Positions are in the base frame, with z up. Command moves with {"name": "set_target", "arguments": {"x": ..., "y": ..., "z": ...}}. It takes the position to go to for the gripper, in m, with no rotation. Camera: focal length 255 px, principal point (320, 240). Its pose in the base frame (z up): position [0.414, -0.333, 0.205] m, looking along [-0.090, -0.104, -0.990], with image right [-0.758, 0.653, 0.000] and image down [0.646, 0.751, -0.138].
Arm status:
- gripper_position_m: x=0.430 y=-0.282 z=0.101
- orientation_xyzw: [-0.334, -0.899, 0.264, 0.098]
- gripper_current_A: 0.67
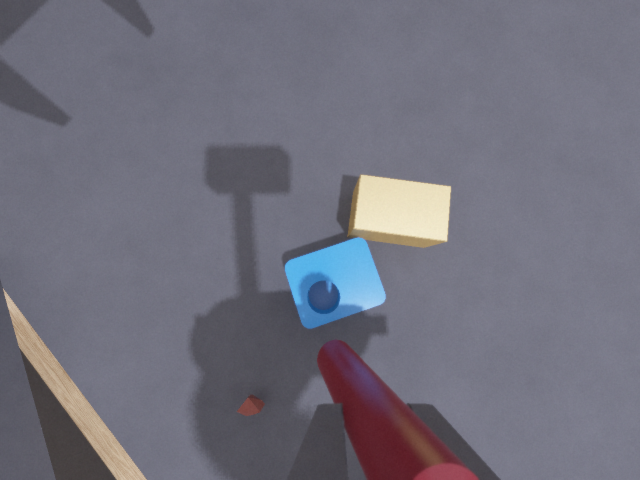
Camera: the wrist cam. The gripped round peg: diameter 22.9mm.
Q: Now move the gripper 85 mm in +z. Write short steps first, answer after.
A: Now at x=0.430 y=-0.282 z=0.101
Move by x=0.000 y=0.000 z=0.085
x: 0.430 + 0.000 = 0.430
y: -0.282 + 0.000 = -0.282
z: 0.101 + 0.085 = 0.186
Answer: {"name": "set_target", "arguments": {"x": 0.430, "y": -0.282, "z": 0.186}}

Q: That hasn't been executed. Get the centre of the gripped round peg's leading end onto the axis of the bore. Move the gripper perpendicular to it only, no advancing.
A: {"name": "set_target", "arguments": {"x": 0.412, "y": -0.313, "z": 0.101}}
